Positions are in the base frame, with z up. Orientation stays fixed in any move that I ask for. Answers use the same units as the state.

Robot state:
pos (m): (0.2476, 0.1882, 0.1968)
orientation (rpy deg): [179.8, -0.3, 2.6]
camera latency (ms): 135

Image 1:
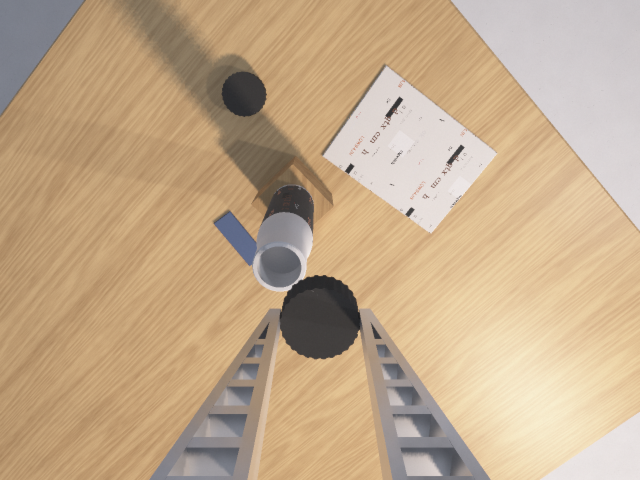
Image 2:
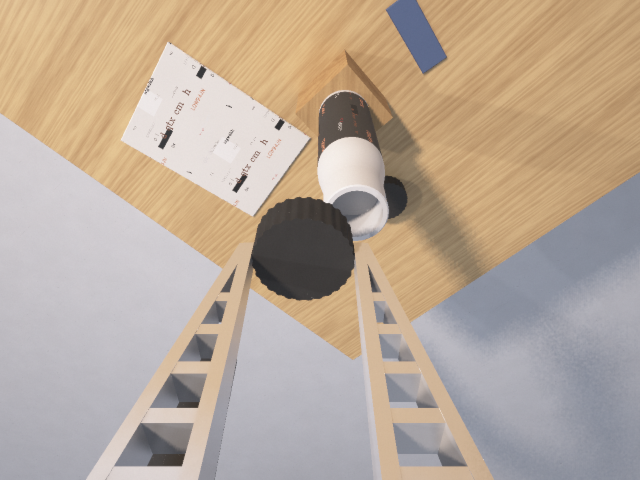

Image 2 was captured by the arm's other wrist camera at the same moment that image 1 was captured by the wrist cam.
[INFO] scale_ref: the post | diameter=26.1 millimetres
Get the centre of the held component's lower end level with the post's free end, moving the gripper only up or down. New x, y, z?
(0.2476, 0.1882, 0.1680)

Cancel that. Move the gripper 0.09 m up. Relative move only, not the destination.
(0.0000, 0.0000, 0.0900)

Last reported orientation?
[179.8, -0.3, 2.6]
